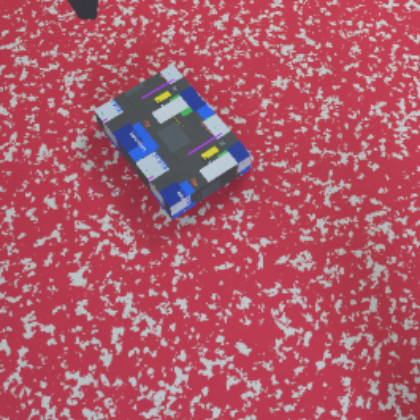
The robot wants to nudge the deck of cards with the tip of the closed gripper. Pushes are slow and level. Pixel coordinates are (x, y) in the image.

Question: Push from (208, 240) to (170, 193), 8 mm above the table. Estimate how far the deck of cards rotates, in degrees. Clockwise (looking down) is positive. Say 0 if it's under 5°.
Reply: 10
